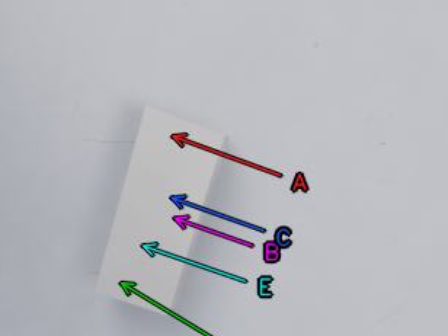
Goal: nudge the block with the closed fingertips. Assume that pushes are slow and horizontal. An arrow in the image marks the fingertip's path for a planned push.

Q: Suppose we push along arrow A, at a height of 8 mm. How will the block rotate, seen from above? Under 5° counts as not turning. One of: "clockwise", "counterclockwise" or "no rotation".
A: counterclockwise
